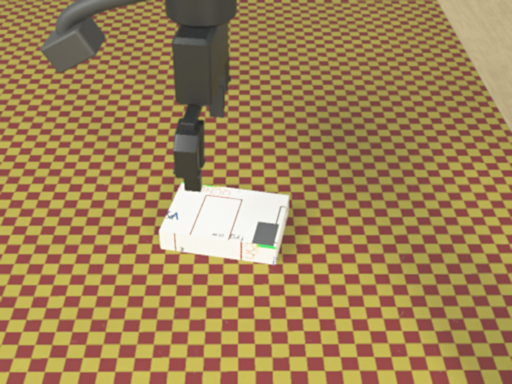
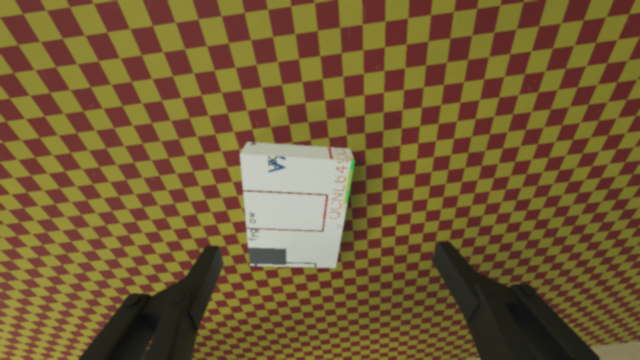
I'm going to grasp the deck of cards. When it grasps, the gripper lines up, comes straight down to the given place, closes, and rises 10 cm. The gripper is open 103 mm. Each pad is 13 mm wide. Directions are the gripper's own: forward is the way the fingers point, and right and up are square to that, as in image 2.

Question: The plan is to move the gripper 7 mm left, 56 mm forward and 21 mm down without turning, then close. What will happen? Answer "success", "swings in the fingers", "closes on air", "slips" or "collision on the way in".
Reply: success

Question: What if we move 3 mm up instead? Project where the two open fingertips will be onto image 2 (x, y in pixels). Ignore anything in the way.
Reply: (220, 251) and (436, 247)

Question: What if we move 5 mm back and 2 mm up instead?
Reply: (216, 260) and (441, 256)

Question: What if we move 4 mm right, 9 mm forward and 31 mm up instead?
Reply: (224, 188) and (452, 187)

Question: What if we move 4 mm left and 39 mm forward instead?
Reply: (235, 205) and (400, 204)
